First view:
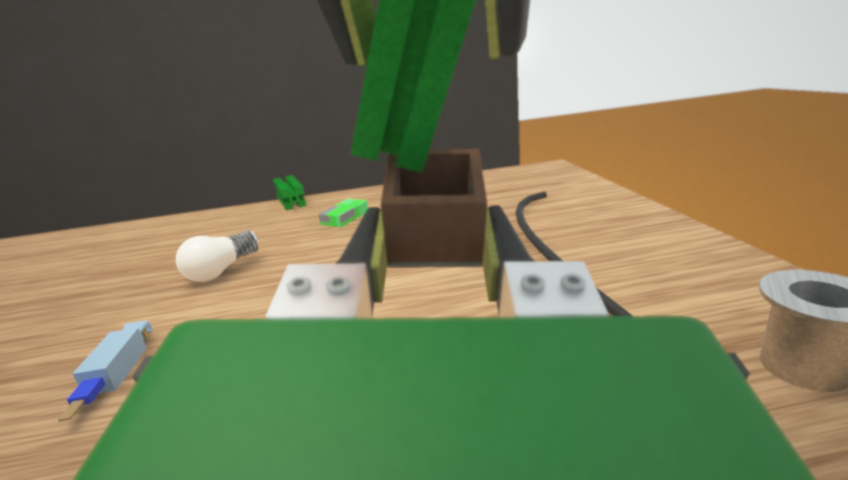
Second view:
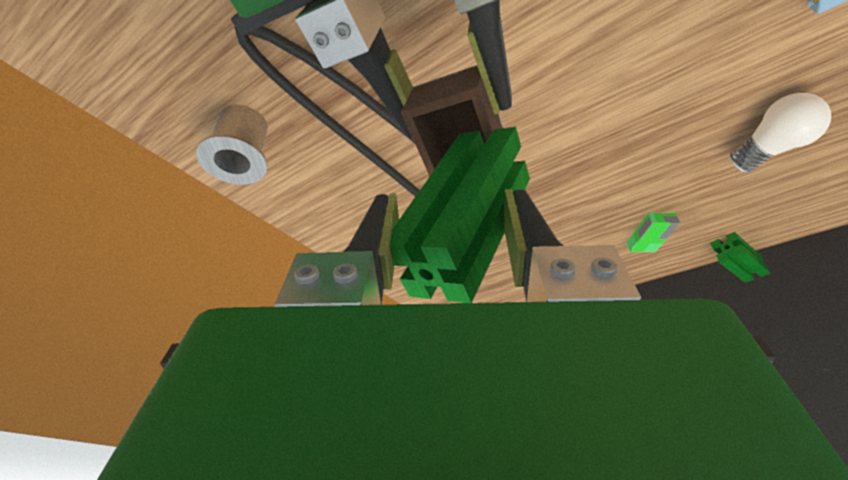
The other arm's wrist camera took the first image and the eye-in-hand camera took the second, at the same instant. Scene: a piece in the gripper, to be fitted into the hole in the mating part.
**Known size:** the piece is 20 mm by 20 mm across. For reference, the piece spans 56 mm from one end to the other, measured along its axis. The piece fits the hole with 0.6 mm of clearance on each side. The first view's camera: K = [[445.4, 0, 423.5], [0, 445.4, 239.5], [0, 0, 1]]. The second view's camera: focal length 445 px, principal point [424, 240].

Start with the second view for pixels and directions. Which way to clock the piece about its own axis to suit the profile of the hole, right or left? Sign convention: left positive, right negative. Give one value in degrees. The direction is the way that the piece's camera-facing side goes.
1
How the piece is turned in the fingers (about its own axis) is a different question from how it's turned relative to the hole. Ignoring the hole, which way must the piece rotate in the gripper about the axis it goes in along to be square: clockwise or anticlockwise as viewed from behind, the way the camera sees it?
clockwise
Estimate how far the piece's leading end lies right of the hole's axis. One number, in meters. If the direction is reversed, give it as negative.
0.016
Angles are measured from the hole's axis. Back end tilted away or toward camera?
away
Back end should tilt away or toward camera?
toward
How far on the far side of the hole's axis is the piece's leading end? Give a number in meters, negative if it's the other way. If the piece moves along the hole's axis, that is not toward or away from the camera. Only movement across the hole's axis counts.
0.003
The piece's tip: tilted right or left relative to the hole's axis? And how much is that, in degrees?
Right, 14°
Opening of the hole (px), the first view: [433, 173]
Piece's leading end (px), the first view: [390, 145]
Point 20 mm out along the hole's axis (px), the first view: [432, 104]
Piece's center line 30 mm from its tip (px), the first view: [416, 40]
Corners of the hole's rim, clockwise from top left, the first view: [397, 154], [469, 153], [474, 195], [393, 196]
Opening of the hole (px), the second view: [452, 136]
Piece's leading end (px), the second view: [495, 156]
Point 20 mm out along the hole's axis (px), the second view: [443, 166]
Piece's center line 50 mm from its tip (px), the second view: [435, 259]
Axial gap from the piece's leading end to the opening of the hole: 0.003 m
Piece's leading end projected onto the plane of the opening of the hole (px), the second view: [495, 151]
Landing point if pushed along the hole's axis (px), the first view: [390, 156]
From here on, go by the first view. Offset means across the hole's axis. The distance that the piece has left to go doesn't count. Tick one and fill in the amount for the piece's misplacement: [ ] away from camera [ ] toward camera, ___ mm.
Away from camera, 10 mm
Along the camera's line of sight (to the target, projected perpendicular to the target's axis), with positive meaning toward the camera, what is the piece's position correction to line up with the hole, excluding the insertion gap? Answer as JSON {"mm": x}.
{"mm": 10}
